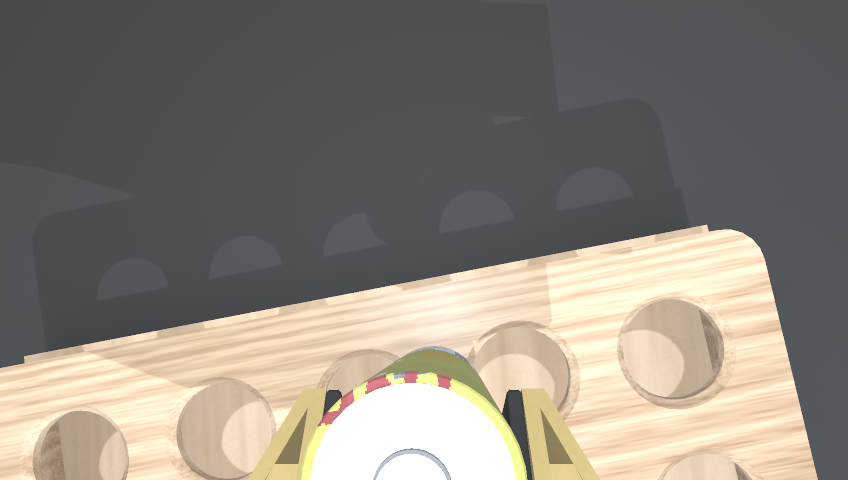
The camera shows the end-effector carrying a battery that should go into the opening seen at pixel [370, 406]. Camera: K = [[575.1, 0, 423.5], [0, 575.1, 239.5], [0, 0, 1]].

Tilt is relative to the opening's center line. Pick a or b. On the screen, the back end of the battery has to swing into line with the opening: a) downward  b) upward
a

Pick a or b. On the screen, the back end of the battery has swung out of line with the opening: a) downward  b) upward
b

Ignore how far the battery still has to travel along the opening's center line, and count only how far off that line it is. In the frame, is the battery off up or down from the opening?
up

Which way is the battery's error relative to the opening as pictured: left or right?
Right

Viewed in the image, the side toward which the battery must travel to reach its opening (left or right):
Left
